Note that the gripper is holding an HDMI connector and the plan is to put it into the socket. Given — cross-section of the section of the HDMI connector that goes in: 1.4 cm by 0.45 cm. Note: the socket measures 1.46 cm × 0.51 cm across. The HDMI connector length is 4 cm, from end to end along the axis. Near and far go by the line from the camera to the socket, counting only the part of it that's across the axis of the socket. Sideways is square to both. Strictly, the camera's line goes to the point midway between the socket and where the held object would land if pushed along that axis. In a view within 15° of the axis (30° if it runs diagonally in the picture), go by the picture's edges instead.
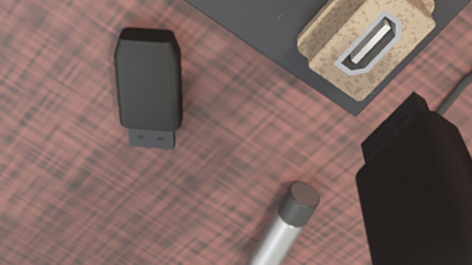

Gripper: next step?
It's lined up and straight, so push it straight in.

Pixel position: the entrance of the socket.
(371,46)

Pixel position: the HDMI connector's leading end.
(395,123)

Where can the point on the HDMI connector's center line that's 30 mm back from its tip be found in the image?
(435,248)

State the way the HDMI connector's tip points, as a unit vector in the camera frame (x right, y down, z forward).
[0.03, -0.41, 0.91]

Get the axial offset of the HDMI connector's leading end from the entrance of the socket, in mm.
29.4 mm

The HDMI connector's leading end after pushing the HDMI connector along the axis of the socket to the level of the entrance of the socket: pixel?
(371,46)

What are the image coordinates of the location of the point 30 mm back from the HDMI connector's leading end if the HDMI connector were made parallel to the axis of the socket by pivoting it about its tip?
(435,249)
